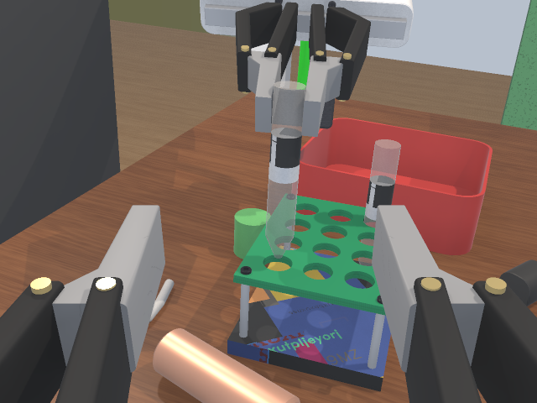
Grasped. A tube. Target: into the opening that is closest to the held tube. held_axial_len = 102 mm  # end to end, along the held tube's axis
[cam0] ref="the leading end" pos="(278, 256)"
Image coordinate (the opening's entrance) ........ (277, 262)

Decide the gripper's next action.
It's lined up and straight, so push it straight in.
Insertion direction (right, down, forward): [-0.05, 0.89, 0.45]
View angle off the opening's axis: 57°
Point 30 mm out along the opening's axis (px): (280, 218)
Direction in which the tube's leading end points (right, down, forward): [-0.05, 0.89, 0.45]
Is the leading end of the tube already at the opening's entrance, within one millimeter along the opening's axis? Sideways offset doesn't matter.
No
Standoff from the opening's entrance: 0.4 cm
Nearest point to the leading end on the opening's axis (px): (278, 256)
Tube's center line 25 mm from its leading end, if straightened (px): (280, 219)
